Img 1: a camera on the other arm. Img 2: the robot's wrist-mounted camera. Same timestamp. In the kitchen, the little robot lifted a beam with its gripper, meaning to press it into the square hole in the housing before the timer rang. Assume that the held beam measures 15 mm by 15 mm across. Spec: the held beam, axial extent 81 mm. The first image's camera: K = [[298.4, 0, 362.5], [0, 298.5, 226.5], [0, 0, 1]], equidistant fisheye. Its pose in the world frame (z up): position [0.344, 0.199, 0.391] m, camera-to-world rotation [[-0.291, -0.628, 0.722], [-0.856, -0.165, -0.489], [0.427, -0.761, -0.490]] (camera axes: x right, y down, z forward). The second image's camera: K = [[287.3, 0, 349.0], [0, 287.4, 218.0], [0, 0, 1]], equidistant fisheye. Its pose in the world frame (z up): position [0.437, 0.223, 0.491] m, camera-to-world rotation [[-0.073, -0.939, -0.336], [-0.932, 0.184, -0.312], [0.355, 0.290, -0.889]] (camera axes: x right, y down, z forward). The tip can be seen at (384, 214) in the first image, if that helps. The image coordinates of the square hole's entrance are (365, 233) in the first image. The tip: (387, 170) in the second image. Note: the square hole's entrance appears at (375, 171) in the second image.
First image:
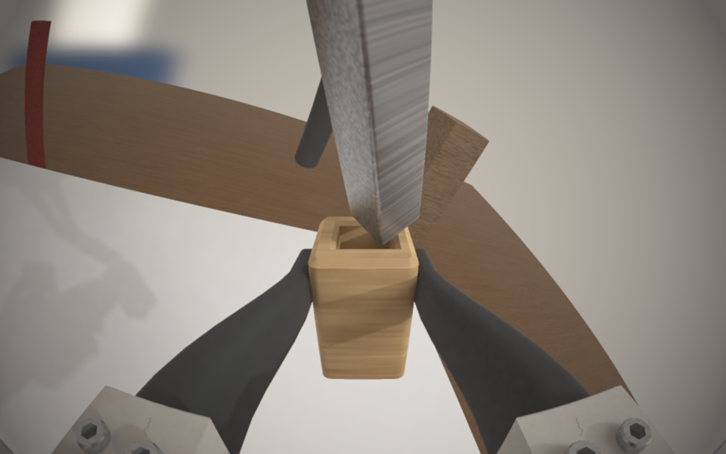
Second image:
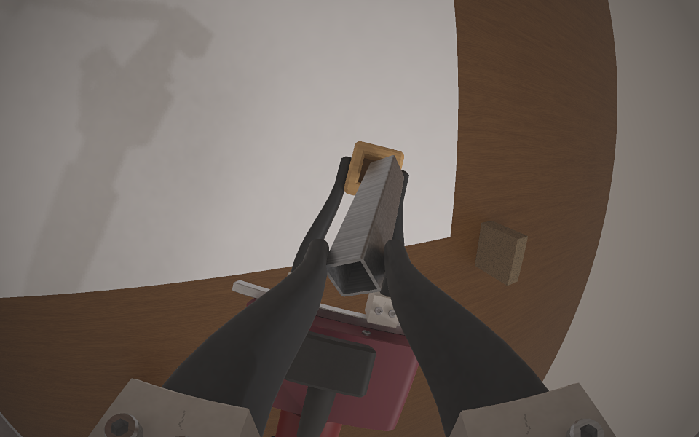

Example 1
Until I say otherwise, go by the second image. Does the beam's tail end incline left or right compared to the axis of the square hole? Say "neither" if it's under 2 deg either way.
left
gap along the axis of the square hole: 6 mm
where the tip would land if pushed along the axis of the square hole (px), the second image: (386, 171)
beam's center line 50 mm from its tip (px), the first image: (373, 52)
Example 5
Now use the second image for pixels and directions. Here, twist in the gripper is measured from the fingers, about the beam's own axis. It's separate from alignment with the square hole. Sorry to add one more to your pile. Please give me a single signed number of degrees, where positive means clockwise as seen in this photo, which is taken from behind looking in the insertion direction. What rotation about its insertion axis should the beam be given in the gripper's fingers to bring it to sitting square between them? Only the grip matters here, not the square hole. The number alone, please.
27
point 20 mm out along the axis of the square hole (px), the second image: (378, 167)
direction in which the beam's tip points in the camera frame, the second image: [0.25, -0.56, 0.79]
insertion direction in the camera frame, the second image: [0.03, -0.07, 1.00]
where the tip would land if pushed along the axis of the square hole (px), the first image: (384, 231)
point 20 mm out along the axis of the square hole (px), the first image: (365, 167)
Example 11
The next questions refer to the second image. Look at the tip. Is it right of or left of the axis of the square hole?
right
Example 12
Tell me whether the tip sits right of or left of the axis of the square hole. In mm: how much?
right, 6 mm
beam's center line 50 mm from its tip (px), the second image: (370, 223)
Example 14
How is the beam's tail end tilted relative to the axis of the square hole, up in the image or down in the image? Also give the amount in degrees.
down, 30 deg
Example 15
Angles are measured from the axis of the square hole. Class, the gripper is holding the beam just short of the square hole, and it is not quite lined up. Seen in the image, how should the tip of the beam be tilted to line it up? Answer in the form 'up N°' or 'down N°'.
down 30°
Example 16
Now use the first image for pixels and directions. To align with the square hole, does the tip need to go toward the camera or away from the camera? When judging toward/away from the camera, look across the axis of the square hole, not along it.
toward
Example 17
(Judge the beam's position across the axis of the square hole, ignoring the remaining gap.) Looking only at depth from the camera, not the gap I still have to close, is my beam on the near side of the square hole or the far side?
It's on the far side.
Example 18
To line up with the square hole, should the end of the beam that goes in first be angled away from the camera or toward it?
toward
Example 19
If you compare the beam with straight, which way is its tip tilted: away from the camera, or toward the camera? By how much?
Away from the camera, 33 degrees
